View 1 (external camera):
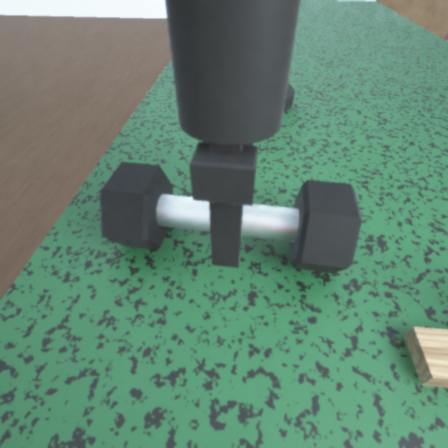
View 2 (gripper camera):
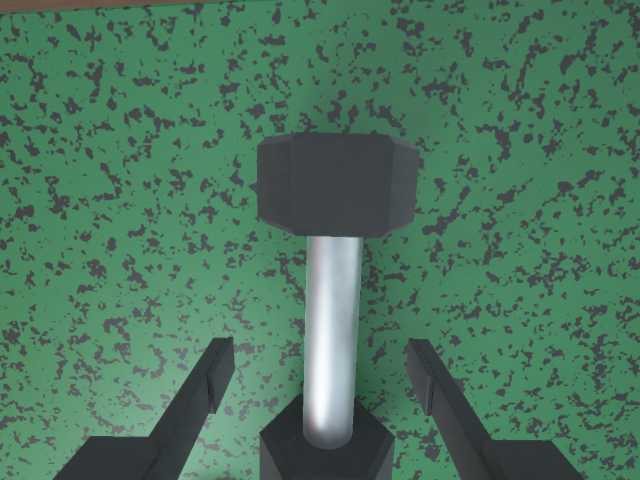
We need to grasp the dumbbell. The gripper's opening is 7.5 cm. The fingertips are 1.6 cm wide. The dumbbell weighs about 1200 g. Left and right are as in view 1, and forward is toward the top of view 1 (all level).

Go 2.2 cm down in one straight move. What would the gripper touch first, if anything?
Nothing
